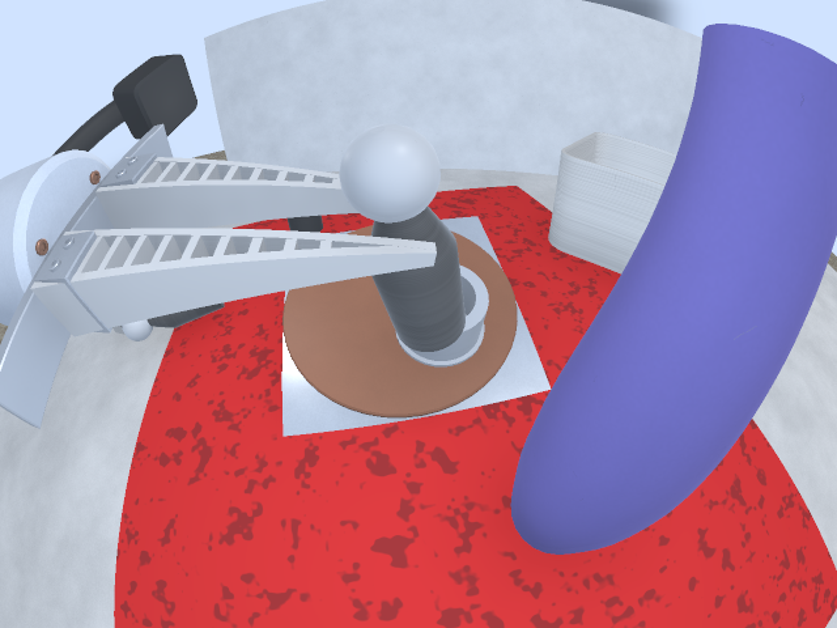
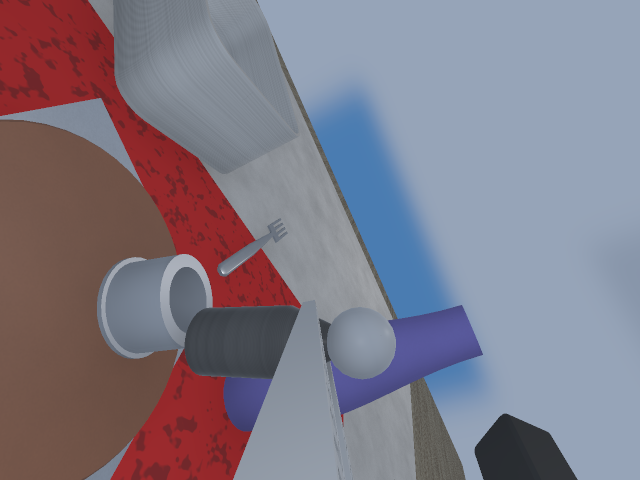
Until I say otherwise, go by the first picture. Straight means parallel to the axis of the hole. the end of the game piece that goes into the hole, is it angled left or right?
right
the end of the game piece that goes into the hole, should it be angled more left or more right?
left
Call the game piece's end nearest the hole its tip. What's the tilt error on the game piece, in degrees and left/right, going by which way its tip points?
10° right
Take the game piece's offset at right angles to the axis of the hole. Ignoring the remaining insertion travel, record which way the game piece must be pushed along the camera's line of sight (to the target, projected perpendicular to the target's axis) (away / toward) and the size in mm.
Away, 17 mm
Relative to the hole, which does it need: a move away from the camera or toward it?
away
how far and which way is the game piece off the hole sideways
4 mm left
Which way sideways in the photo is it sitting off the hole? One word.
left
